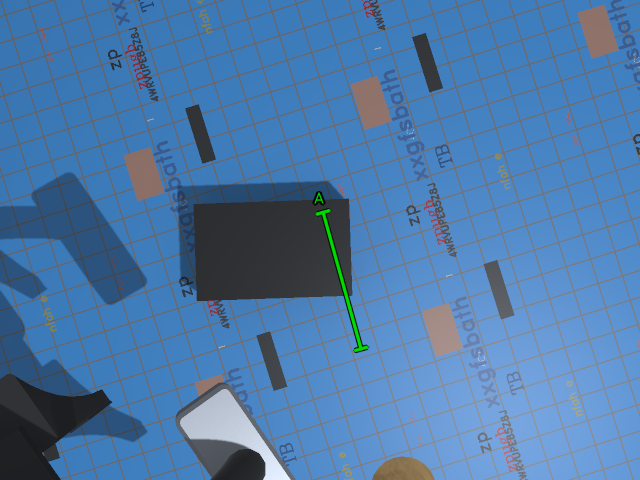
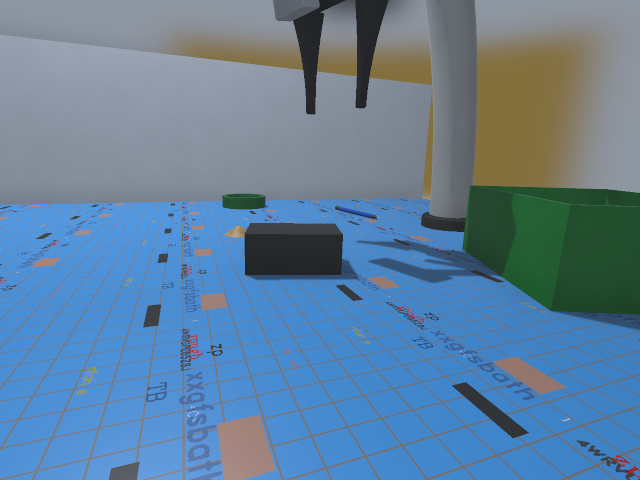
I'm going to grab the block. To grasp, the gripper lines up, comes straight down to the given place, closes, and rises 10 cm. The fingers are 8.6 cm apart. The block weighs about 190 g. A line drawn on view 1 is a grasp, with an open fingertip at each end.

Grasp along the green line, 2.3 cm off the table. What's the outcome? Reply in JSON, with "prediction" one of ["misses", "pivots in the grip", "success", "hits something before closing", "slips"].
{"prediction": "hits something before closing"}
